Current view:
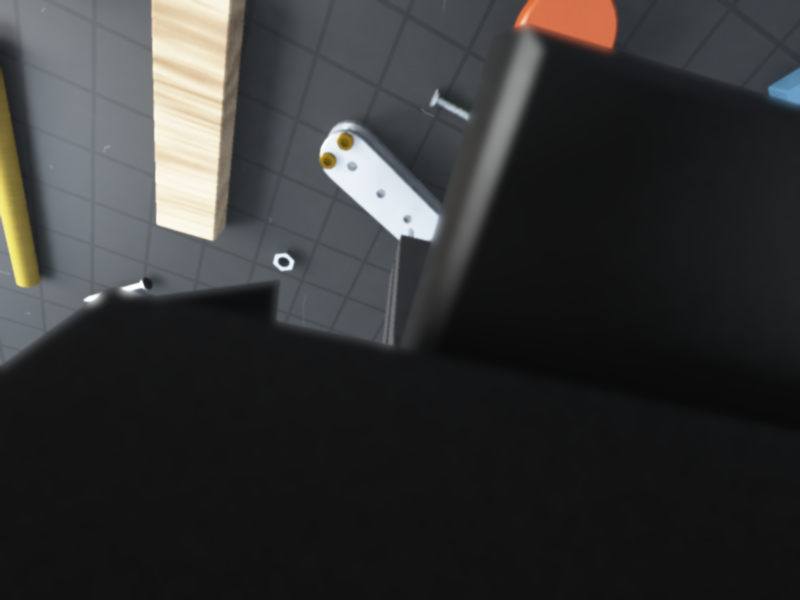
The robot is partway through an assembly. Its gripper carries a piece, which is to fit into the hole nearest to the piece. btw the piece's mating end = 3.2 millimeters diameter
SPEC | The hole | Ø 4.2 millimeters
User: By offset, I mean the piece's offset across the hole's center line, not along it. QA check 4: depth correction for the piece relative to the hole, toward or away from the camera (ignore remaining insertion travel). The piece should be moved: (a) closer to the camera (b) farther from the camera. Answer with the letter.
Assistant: a
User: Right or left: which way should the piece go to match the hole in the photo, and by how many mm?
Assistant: Left, 1.0 mm
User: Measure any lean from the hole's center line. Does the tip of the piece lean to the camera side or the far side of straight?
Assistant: It leans to the far side, by 7°.
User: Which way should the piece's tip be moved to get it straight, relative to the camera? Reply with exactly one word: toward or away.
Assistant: toward
